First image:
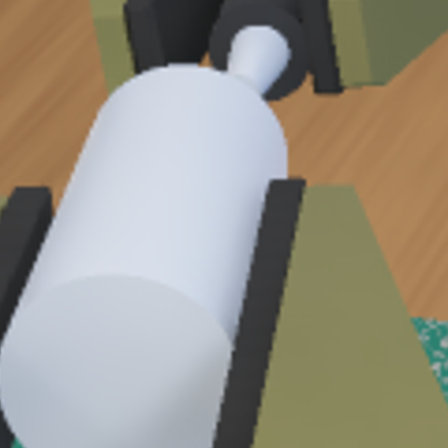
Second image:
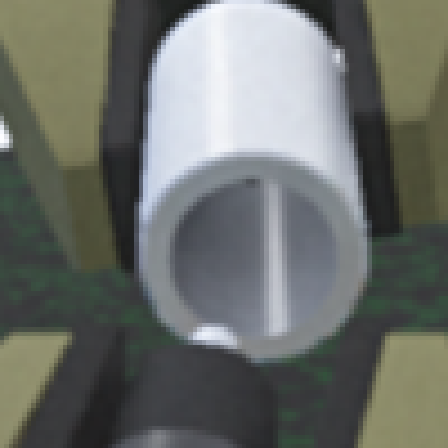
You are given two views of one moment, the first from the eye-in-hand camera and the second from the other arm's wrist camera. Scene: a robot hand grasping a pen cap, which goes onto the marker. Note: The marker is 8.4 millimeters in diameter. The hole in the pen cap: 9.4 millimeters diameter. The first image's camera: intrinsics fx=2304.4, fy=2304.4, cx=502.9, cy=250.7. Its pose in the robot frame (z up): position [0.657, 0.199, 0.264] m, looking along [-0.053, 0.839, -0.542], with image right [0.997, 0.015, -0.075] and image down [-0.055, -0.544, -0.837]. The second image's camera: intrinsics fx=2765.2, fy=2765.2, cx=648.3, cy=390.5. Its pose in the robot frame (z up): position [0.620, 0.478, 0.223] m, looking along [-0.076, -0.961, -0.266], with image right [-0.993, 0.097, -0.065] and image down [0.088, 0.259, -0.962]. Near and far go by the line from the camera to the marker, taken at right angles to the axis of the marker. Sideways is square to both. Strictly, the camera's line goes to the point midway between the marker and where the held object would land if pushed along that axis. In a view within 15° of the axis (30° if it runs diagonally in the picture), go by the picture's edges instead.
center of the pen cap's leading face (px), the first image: [189, 157]
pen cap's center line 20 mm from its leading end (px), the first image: [148, 291]
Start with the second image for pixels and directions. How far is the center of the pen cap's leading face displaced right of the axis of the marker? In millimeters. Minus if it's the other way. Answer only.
1.2
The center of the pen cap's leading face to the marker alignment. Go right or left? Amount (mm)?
left, 1.2 mm
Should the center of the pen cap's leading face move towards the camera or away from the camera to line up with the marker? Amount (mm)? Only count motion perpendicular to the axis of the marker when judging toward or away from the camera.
away, 0.5 mm
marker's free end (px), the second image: [213, 348]
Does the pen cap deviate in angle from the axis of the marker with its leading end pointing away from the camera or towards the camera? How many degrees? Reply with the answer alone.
towards, 1°
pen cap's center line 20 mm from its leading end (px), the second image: [250, 146]
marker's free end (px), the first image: [241, 92]
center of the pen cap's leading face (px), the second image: [254, 259]
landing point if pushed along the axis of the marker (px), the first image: [222, 90]
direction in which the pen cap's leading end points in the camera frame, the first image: [-0.01, -0.41, 0.91]
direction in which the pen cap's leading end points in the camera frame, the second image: [0.14, 0.39, -0.91]
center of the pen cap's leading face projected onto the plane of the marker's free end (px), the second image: [239, 343]
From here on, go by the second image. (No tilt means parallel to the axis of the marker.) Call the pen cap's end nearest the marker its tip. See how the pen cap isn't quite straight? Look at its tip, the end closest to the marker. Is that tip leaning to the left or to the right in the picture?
Right
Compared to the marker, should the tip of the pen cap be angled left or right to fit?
Left.
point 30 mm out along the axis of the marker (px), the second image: [251, 159]
